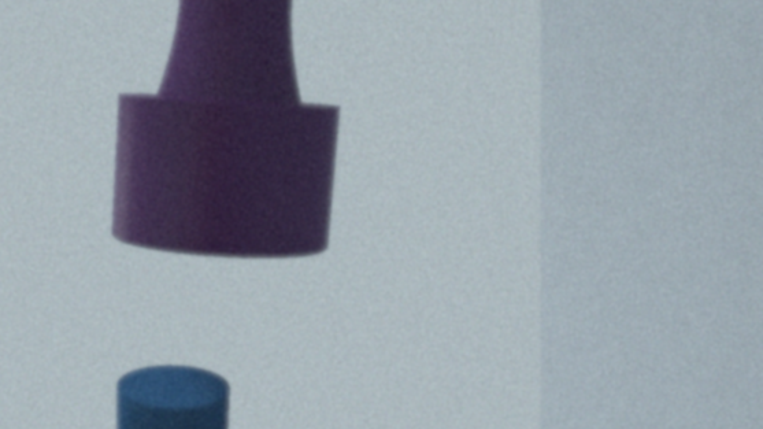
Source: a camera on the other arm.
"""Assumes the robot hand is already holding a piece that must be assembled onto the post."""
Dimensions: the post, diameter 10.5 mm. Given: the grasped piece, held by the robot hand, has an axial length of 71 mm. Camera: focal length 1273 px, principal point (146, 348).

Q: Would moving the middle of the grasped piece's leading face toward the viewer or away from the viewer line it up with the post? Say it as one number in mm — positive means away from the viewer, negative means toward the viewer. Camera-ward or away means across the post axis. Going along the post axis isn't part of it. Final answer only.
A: -7.8
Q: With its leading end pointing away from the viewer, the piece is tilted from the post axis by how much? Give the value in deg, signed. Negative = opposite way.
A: -8
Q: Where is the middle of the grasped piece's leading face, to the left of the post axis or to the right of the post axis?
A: right
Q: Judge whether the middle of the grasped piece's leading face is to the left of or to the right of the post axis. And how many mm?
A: right, 3.9 mm
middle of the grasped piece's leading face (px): (219, 242)
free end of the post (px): (173, 385)
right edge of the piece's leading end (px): (327, 248)
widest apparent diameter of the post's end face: 113 px
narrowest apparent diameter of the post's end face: 43 px
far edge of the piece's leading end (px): (217, 228)
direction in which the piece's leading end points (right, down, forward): [-0.06, 0.97, 0.22]
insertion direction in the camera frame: [-0.02, 0.93, 0.36]
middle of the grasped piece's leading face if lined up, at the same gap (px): (176, 264)
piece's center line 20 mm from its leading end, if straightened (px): (227, 26)
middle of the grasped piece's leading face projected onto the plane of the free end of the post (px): (215, 356)
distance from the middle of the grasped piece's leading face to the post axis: 8.8 mm
